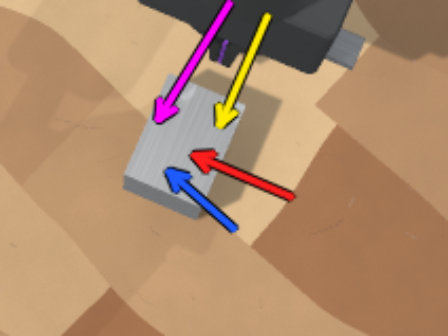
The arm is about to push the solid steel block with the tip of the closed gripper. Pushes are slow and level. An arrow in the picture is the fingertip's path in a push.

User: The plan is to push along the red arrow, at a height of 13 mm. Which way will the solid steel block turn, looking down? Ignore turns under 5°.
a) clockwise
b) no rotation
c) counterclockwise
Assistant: b
